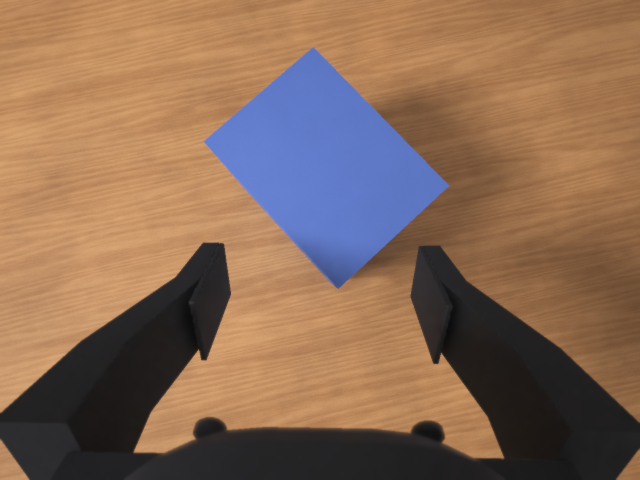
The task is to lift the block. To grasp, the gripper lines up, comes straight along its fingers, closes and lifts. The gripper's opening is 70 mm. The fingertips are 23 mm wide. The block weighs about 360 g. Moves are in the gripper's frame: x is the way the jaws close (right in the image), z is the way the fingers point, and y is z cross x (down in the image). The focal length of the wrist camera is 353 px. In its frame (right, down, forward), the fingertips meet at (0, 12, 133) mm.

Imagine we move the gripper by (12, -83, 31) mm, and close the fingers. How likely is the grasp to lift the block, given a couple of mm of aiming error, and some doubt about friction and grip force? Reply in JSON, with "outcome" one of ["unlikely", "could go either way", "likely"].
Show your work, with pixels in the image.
Open fingertips: (255, 16) and (461, 18)
Their height above the table: 109 mm
Way in: clear.
Between the pads: nothing. They close 30 mm short of it.
Answer: {"outcome": "unlikely"}

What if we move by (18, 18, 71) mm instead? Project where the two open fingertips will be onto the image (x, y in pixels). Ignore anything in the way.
(292, 228) and (413, 229)

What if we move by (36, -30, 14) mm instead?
(325, 182) and (514, 184)

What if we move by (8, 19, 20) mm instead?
(261, 280) and (416, 282)

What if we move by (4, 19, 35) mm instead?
(258, 261) and (401, 263)
